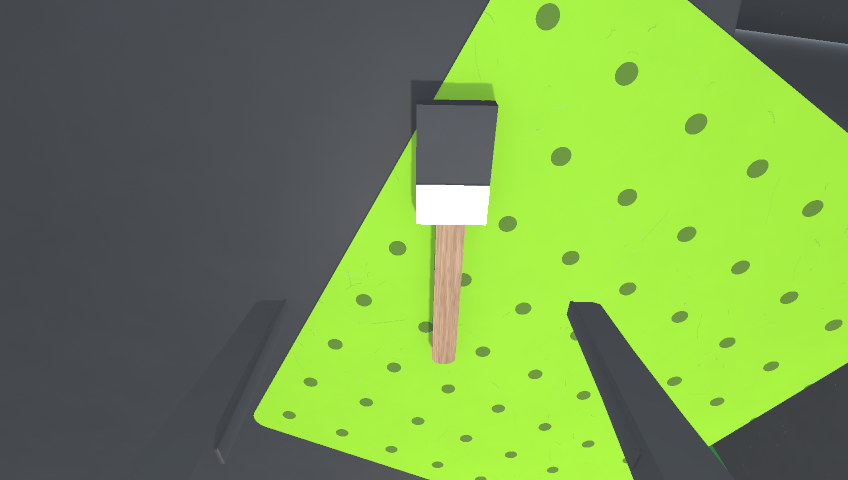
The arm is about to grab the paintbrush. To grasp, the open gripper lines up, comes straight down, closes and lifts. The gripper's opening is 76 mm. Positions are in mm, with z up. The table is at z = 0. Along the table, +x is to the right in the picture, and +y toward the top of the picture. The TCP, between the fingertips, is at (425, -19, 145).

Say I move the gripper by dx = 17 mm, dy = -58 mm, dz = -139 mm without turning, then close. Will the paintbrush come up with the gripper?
Yes.

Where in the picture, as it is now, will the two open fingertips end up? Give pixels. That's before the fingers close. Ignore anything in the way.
(395, 230) and (514, 230)

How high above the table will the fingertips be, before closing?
5 mm

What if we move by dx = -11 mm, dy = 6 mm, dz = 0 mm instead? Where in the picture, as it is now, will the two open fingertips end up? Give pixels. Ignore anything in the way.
(241, 289) and (528, 291)

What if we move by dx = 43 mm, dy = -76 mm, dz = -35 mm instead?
(437, 385) and (610, 386)
